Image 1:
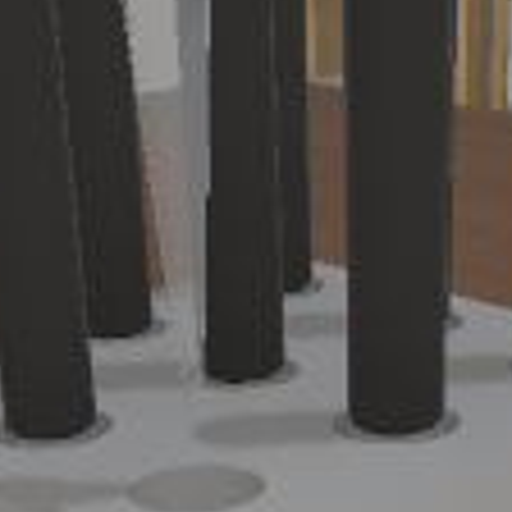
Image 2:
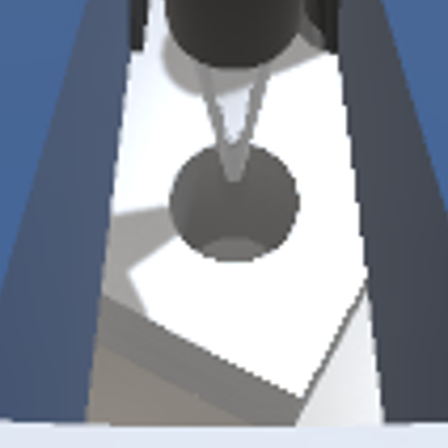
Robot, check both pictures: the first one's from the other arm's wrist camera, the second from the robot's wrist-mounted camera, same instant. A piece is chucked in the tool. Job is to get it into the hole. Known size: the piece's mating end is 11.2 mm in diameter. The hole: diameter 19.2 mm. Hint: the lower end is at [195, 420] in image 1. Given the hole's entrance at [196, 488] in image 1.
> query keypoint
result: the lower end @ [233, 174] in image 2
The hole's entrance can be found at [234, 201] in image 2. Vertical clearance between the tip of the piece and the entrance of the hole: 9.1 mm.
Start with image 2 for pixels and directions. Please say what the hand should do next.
It's lined up and straight, so slide it straight in.
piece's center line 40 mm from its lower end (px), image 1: [172, 96]
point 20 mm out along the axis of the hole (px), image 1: [186, 342]
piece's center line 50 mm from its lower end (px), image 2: [233, 30]
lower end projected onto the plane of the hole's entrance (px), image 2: [233, 193]
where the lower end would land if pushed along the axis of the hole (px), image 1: [199, 485]
